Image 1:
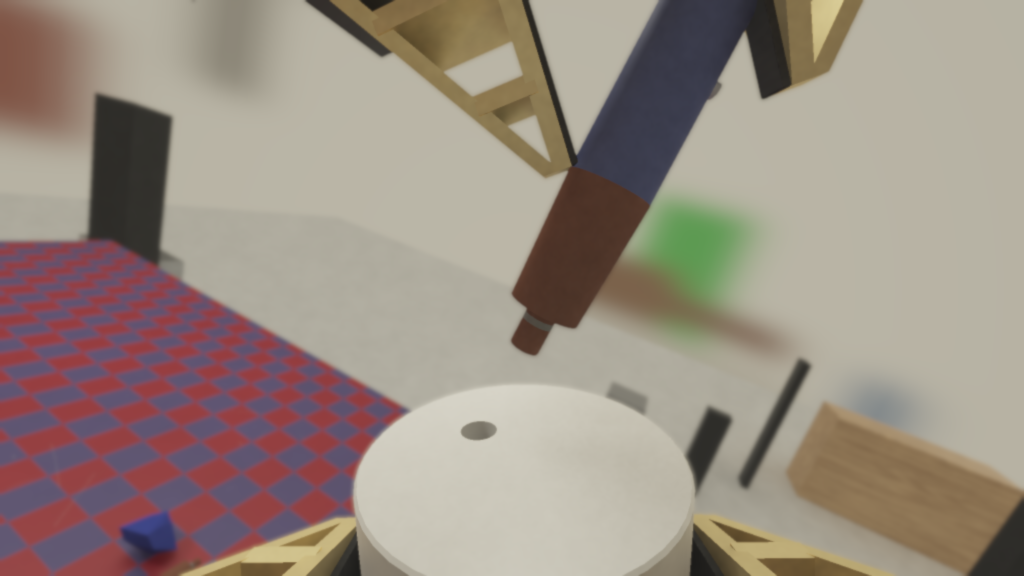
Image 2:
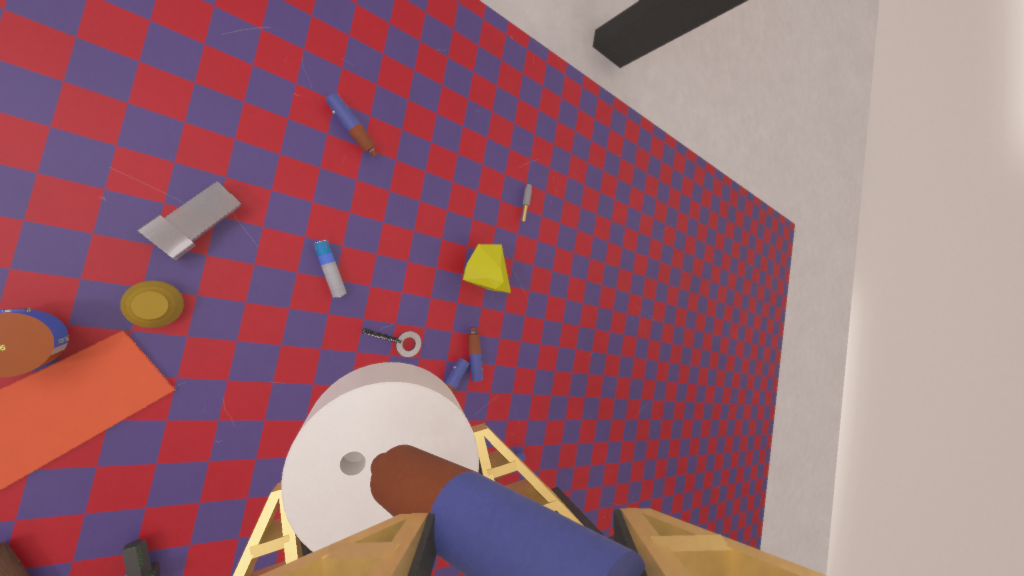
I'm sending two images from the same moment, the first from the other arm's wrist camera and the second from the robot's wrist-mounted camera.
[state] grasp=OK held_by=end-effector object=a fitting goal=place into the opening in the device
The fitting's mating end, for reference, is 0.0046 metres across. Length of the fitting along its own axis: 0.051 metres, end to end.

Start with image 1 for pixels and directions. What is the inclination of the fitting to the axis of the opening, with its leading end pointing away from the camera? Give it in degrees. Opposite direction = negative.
3
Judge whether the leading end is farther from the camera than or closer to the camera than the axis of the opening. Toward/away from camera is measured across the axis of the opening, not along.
farther
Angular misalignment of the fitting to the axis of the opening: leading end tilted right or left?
left
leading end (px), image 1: [523, 347]
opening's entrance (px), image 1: [478, 430]
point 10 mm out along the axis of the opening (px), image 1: [476, 364]
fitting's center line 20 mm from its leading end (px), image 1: [590, 223]
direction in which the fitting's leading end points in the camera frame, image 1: [-0.45, 0.87, 0.20]
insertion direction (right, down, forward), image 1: [0.02, 0.98, 0.19]
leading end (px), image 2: [381, 464]
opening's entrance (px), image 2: [352, 463]
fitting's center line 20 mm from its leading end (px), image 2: [441, 501]
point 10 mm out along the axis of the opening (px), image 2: [348, 487]
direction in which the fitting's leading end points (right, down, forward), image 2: [-0.70, 0.03, 0.71]
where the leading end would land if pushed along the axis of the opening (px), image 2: [382, 441]
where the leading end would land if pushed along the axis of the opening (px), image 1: [525, 419]
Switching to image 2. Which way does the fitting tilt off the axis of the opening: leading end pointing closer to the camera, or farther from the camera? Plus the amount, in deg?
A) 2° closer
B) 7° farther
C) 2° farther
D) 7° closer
B
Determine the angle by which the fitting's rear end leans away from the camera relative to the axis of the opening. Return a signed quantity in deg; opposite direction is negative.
-7
